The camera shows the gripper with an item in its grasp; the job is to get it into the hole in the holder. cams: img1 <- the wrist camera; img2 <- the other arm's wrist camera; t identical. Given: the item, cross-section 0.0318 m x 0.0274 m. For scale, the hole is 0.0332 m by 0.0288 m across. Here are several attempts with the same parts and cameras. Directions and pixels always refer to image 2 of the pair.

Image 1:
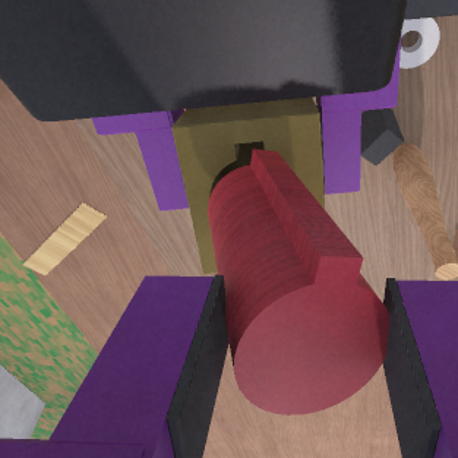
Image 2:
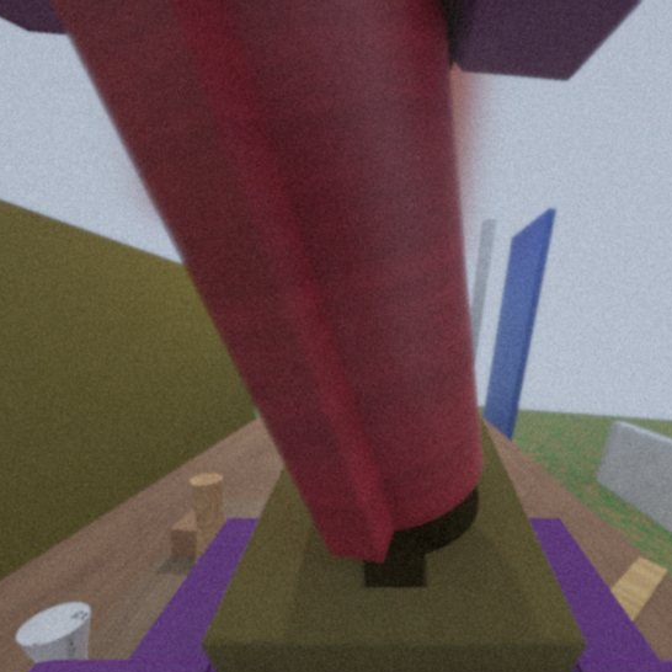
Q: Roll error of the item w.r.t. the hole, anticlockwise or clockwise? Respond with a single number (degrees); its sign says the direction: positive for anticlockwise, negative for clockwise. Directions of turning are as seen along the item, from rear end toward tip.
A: -17
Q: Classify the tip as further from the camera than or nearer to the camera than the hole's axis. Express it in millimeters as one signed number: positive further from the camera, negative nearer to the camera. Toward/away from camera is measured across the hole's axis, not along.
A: 0.1
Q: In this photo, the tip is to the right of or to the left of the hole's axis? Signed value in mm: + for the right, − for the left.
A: 0.5
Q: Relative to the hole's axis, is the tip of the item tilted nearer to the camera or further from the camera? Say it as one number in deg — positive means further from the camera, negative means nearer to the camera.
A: 1
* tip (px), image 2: [396, 465]

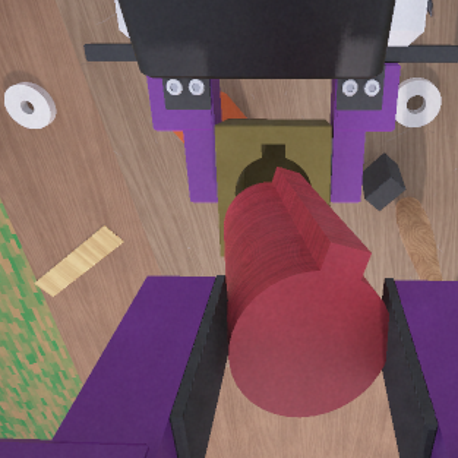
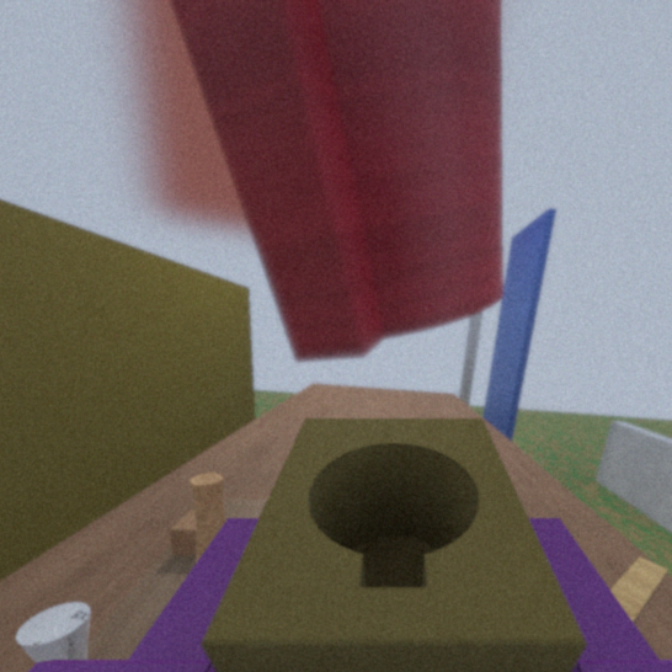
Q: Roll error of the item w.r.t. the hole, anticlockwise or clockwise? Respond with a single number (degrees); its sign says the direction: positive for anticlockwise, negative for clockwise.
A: -19
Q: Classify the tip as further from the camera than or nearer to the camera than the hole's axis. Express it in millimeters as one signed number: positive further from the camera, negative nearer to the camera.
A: 2.1
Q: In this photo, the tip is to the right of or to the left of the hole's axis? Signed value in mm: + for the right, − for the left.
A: -0.1
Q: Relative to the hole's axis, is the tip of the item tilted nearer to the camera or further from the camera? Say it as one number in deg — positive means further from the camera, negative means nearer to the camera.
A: -1
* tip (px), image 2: [393, 309]

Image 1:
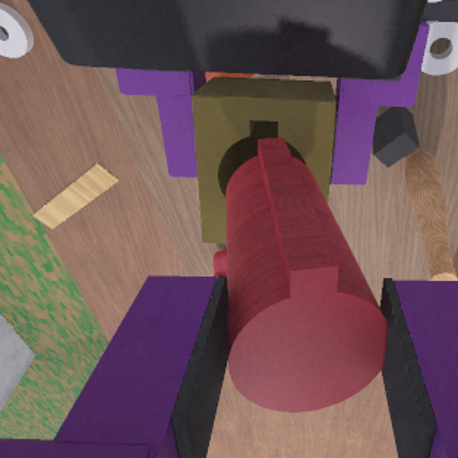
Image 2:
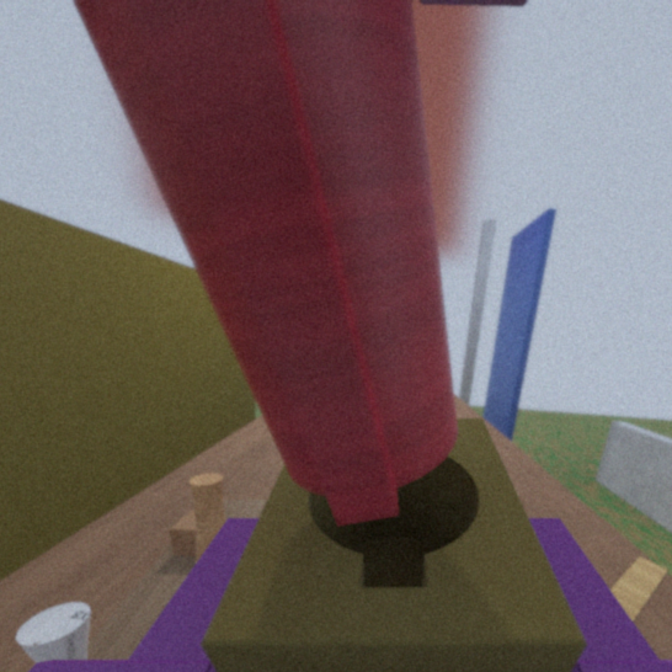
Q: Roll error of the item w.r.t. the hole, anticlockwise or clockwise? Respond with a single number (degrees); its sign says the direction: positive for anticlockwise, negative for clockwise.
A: 2
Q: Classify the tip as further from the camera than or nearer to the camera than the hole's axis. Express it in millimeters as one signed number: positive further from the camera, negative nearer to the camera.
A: 1.6
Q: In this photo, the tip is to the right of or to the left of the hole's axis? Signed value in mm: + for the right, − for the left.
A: -3.5
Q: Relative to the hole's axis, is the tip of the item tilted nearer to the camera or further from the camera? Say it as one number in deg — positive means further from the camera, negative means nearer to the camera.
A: -1
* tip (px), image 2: [371, 438]
